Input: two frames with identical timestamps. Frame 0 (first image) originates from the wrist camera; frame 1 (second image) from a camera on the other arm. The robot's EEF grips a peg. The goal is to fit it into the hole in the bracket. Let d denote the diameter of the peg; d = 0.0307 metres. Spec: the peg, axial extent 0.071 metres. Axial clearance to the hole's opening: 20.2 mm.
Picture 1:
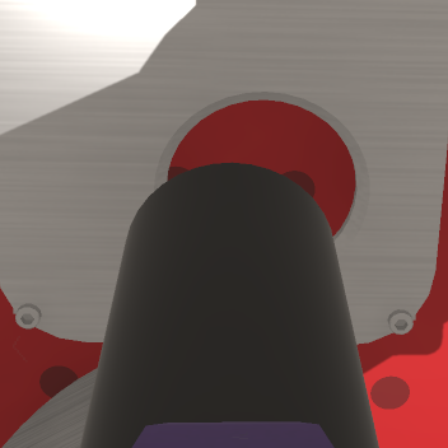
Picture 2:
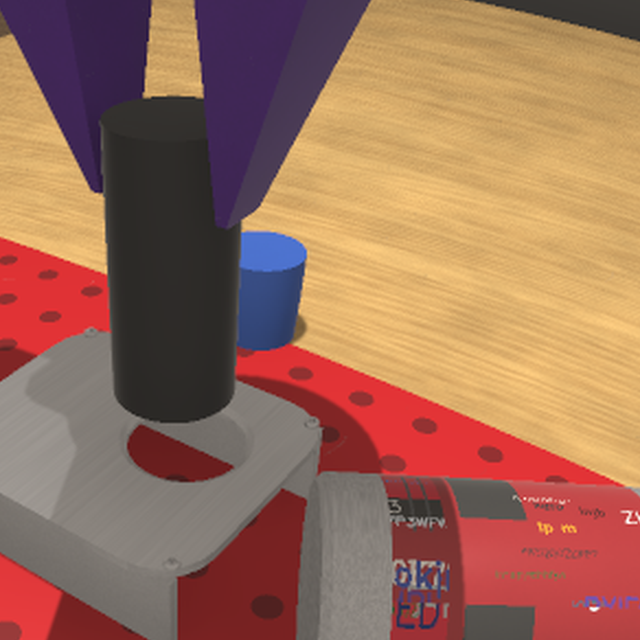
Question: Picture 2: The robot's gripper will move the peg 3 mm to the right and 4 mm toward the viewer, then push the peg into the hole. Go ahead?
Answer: Not yet. That move goes the wrong way. Shift the peg 3 mm to the right and 4 mm away from the viewer. Then push it straight in.
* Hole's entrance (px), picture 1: [262, 192]
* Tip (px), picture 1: [230, 259]
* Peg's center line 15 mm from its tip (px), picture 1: [229, 325]
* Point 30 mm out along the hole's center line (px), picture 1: [270, 302]
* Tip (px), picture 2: [174, 386]
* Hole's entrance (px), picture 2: [186, 438]
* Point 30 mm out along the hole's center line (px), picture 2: [187, 344]
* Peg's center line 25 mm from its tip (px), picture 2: [173, 300]
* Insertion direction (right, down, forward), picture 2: [0.01, 0.75, 0.67]
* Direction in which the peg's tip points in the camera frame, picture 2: [0.01, 0.75, 0.67]
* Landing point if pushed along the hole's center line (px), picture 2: [174, 448]
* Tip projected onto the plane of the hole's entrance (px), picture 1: [230, 191]
